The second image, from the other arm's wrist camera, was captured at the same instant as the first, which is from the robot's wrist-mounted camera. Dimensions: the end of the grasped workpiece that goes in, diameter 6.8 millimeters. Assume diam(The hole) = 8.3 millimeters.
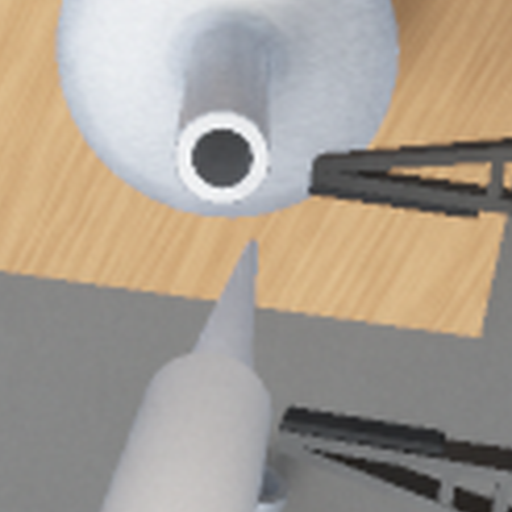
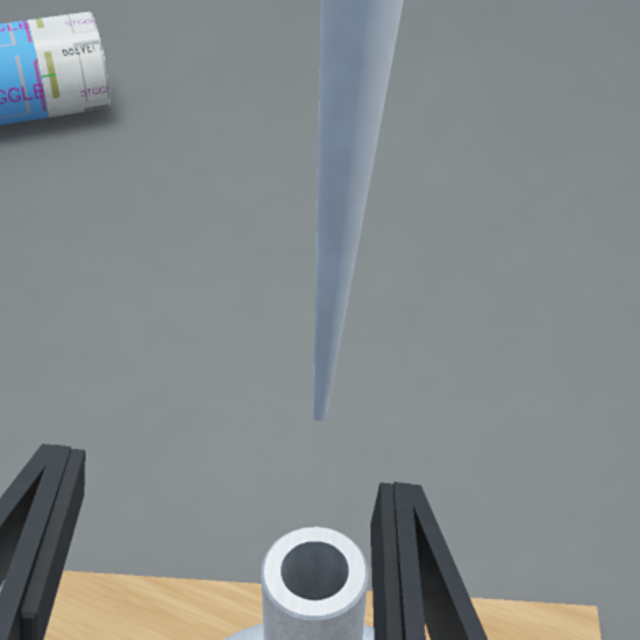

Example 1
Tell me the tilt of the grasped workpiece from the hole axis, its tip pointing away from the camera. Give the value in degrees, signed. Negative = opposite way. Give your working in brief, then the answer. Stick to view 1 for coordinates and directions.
Tip at [253, 245]
50 mm back along its center line: [209, 405]
If it were straight, that would be at [253, 438]
The difference has a component of 30.9 px toward the camera
At about 10.49 px/mm, that's 30.9 / 10.49 = 2.9 mm
Its back end leans asin(2.9 / 50) = 3° that way, so its tip points away from the camera
Final answer: 3
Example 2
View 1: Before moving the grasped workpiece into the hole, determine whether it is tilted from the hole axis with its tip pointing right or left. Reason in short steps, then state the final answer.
Tip at [253, 245]
50 mm back along its center line: [209, 405]
If it were straight, that would be at [253, 438]
The difference has a component of 45.0 px left
At about 11.65 px/mm, that's 45.0 / 11.65 = 3.9 mm
Its back end leans asin(3.9 / 50) = 4° that way, so its tip points right
Final answer: right
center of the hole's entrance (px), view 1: [222, 158]
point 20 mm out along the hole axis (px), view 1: [219, 205]
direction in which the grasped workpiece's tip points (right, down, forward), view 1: [0.03, -0.35, 0.94]
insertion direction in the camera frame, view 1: [-0.04, -0.41, 0.91]
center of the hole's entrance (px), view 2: [314, 570]
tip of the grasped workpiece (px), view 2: [319, 415]
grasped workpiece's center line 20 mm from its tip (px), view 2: [336, 248]
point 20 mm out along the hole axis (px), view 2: [317, 468]
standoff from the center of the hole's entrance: 33.5 mm
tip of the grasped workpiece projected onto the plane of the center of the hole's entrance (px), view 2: [314, 600]
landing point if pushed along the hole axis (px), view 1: [252, 160]
